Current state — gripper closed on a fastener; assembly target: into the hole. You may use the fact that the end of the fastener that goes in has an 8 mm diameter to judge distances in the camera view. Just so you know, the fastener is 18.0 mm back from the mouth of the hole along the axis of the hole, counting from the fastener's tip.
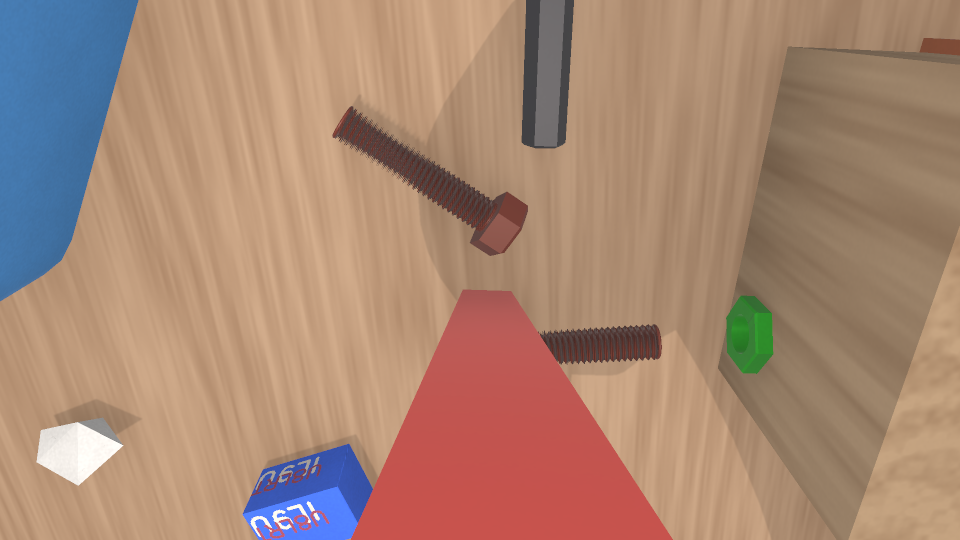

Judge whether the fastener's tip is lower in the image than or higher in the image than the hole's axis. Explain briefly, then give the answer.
Tip at (657, 341), hole at (740, 334)
Gap along the axis ≈ 18.0 mm
Pushed straight in, it lands at (737, 344)
Its miss has a component of 10.2 px down in the image
Scale that way ≈ 4.55 px/mm
Offset = 10.2 / 4.55 = 2.2 mm
=> lower

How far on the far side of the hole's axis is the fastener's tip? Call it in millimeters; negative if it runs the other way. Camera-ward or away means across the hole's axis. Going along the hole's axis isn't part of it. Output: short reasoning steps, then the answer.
Tip at (657, 341), hole at (740, 334)
Gap along the axis ≈ 18.0 mm
Pushed straight in, it lands at (737, 344)
Its miss has a component of 2.5 px away from the camera
Scale that way ≈ 2.02 px/mm
Offset = 2.5 / 2.02 = 1.2 mm
=> 1.2

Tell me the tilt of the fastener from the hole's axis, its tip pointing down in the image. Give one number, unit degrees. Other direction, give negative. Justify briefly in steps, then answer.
Tip at (657, 341)
20 mm back along its center line: (566, 346)
If it were straight, that would be at (567, 338)
The difference has a component of 8.0 px down in the image
At about 4.55 px/mm, that's 8.0 / 4.55 = 1.8 mm
Its tail end leans asin(1.8 / 20) = 5° that way, so its tip points up in the image
=> -5

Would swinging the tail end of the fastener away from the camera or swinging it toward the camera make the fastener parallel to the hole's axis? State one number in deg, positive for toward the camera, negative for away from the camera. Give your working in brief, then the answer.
If it were straight, the fastener would be seen about 72° from end-on
It's seen about 76° from end-on
Its tail end leans 76 - 72 = 4° away from the camera, so its tip points toward the camera
=> 4

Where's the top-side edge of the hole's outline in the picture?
(739, 314)

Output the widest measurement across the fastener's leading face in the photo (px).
35 px

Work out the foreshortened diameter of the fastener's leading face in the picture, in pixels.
9 px

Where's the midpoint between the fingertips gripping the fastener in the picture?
(484, 334)

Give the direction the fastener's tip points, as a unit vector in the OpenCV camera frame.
[1.00, -0.06, -0.03]

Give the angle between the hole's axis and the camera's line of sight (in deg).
66 degrees
